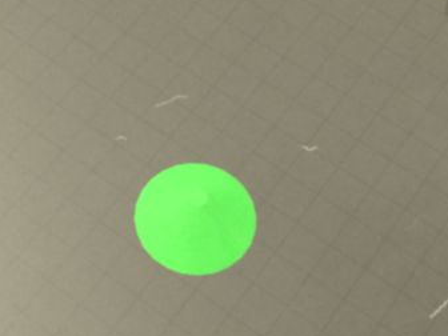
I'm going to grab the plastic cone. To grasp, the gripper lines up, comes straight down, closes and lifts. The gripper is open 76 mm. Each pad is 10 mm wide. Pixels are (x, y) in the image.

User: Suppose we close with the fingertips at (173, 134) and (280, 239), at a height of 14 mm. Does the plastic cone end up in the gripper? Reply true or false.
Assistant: false
